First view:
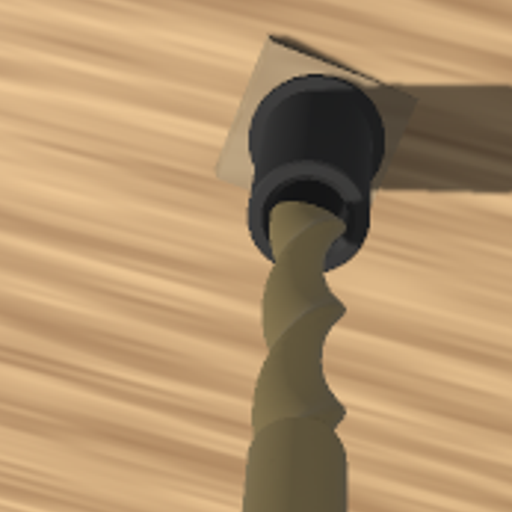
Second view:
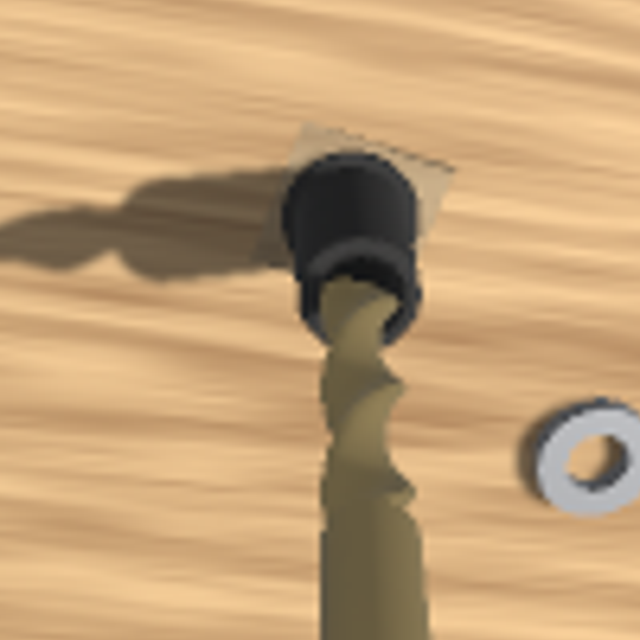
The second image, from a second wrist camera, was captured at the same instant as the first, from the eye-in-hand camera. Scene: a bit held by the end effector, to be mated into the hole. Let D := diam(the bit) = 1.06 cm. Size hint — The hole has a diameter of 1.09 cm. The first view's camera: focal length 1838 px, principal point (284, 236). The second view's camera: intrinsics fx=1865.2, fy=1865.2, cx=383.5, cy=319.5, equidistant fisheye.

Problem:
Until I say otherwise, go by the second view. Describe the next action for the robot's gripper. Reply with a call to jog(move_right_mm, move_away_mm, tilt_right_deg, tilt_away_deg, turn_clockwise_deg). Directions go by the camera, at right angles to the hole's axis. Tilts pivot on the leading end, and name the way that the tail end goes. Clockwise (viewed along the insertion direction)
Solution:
jog(0.0, 0.1, 1, 0, 0)
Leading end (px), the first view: (308, 220)
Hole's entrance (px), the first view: (308, 219)
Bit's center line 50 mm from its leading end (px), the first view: (300, 388)
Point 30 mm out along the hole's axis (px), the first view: (298, 311)
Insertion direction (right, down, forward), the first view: [0.05, -0.39, 0.92]
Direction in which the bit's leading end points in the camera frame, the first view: [0.03, -0.39, 0.92]
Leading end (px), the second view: (359, 297)
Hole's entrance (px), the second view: (359, 297)
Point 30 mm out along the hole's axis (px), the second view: (369, 391)
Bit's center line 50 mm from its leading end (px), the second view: (367, 468)
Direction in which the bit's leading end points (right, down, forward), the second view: [-0.03, -0.40, 0.92]
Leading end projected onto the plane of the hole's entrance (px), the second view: (359, 296)
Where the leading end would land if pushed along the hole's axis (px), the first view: (308, 219)
